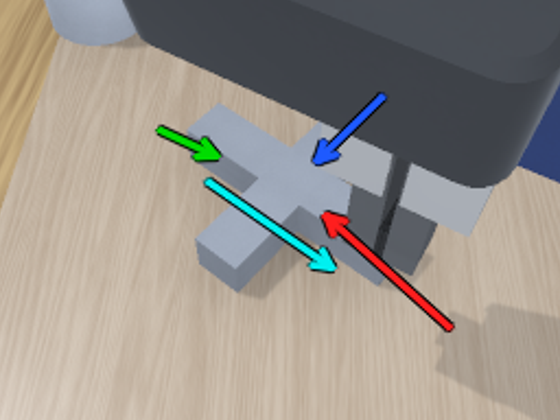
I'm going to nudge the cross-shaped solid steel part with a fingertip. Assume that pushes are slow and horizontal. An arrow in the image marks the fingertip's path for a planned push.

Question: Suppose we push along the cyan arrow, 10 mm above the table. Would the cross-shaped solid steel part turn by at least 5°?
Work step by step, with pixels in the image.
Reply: The push goes from (208, 181) to (331, 267).
In the image, it goes mostly right.
The center of mass is at (294, 189).
The push's line passes below the center of mass.
Pushing right, below the center of mass, turns it counterclockwise.
Answer: Yes.
